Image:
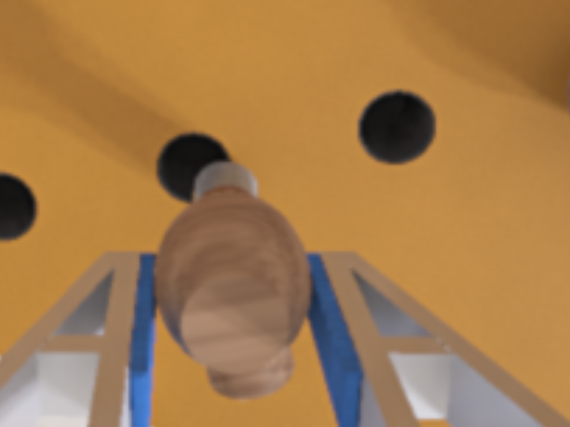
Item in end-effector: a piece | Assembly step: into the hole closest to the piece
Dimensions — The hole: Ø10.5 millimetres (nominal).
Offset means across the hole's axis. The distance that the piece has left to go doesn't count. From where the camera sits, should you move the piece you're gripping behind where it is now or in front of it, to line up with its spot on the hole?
In front

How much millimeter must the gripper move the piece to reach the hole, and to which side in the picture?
4.6 mm to the left
